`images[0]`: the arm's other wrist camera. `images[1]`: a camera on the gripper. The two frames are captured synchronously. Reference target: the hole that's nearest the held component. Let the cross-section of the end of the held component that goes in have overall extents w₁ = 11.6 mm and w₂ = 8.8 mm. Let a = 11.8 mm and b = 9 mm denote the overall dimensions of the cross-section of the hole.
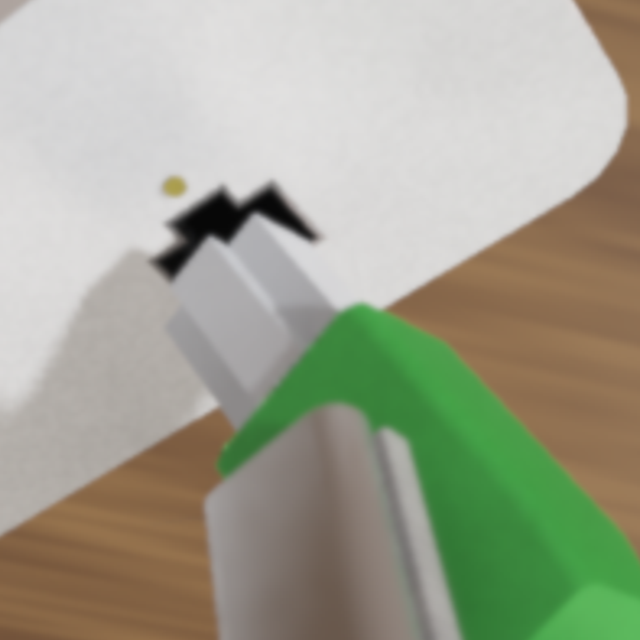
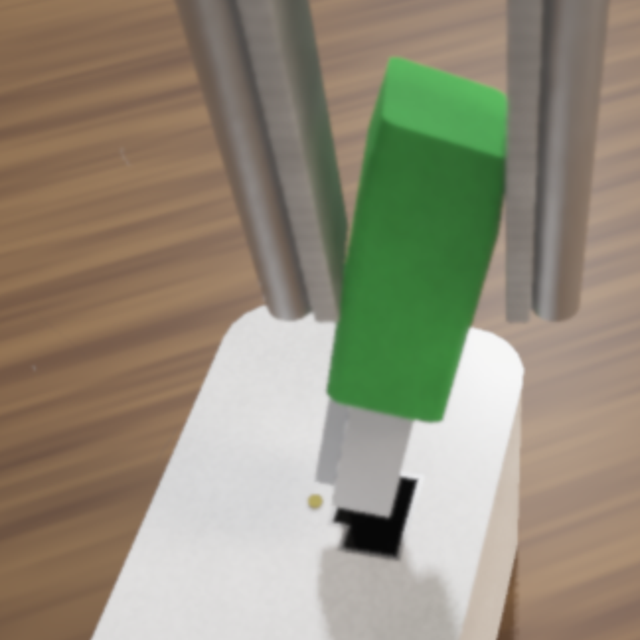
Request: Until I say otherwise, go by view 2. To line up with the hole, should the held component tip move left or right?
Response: Right
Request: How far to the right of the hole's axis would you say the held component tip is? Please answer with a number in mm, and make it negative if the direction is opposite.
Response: -1.3
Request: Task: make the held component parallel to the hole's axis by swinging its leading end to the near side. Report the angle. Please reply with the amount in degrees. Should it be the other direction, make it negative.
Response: -9.4
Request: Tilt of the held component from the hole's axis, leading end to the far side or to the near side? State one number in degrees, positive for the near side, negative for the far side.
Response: 9.4
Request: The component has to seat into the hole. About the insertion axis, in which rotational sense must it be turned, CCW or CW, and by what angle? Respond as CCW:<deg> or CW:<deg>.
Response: CW:11.1
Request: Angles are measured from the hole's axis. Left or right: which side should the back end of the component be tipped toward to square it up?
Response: Left
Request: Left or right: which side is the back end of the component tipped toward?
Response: Right
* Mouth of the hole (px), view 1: (236, 249)
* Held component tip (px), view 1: (234, 283)
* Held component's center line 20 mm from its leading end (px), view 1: (365, 447)
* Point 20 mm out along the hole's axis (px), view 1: (263, 413)
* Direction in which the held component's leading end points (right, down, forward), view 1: [-0.36, -0.57, 0.74]
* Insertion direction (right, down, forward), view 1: [0.00, -0.61, 0.80]
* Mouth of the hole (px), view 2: (381, 512)
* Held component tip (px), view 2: (363, 479)
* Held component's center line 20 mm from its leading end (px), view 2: (397, 328)
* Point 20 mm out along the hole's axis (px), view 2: (358, 399)
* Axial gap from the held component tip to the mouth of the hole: 6.2 mm
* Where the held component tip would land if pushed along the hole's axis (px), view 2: (370, 509)
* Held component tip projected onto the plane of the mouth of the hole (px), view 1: (227, 237)
